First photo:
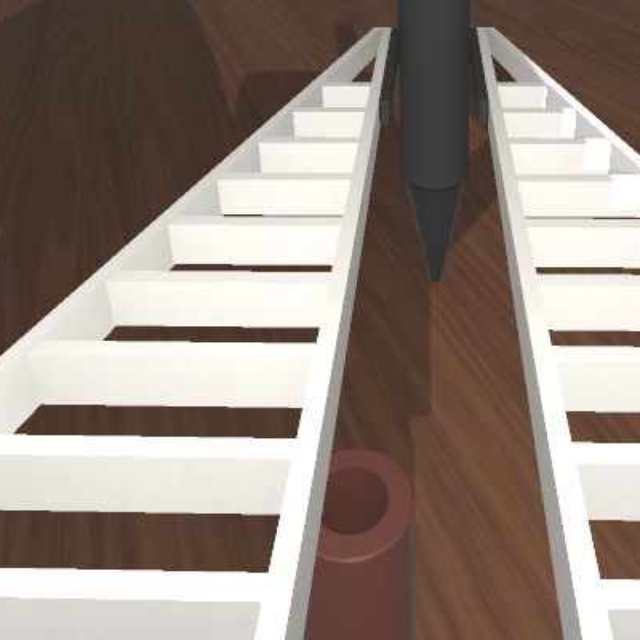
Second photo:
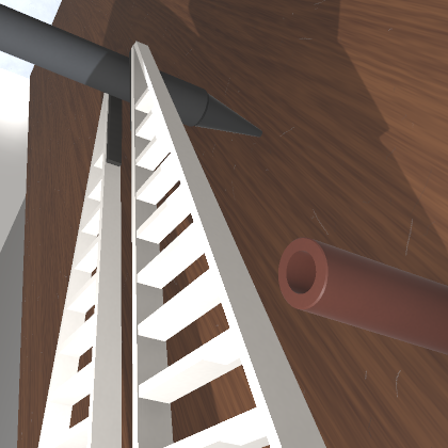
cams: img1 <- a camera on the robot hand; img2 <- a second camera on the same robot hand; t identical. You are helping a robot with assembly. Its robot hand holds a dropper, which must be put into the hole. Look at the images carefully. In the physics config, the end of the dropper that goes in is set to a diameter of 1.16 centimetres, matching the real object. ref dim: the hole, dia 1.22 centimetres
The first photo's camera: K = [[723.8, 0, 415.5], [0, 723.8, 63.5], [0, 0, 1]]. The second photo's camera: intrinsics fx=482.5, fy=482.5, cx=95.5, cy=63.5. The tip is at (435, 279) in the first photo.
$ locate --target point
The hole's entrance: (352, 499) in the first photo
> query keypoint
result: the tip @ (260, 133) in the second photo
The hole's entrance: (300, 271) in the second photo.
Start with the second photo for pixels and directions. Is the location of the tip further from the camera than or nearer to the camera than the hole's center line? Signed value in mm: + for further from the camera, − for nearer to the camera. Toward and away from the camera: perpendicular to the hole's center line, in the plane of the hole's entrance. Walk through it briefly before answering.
The second photo: tip at (260, 133), hole at (300, 271)
The first photo: tip at (435, 279), hole at (352, 499)
Let g be the gap along the axis, d the offset away from the second photo's camera, and s the offset downward in the second photo
s ≈ -35.7 mm
In the second photo it looks 19.0 mm out along the axis: 0.76 g + 0.64 d + 0.09 s = 19.0
In the first photo it looks 19.2 mm across the axis (right is positive): -0.59 d - 0.81 s = 19.2
Solving: g = 15.4 mm, d = 16.5 mm
Answer: +16.5
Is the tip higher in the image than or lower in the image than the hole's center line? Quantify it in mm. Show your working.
Tip at (260, 133), hole at (300, 271)
Gap along the axis ≈ 15.6 mm
Pushed straight in, it lands at (298, 148)
Its miss has a component of 114.6 px toward the top of the picture
Scale that way ≈ 3.21 px/mm
Offset = 114.6 / 3.21 = 35.7 mm
Answer: higher, 35.7 mm
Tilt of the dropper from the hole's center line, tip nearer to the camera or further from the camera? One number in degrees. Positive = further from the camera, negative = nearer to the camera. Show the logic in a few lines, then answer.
Tip at (260, 133)
50 mm back along its center line: (123, 77)
If it were straight, that would be at (124, 80)
The difference has a component of 1.4 px further from the camera
At about 1.0 px/mm, that's 1.4 / 1.0 = 1.4 mm
Its tail end leans asin(1.4 / 50) = 2° that way, so its tip points nearer to the camera
Answer: -2
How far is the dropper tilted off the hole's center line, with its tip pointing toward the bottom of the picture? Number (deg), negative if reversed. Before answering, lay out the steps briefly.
Tip at (260, 133)
50 mm back along its center line: (123, 77)
If it were straight, that would be at (124, 80)
The difference has a component of 2.4 px toward the top of the picture
At about 3.22 px/mm, that's 2.4 / 3.22 = 0.7 mm
Its tail end leans asin(0.7 / 50) = 1° that way, so its tip points toward the bottom of the picture
Answer: +1
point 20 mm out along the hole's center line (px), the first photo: (347, 405)
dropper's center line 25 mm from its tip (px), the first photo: (434, 168)
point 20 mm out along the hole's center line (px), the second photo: (243, 253)
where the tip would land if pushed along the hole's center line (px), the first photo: (435, 340)
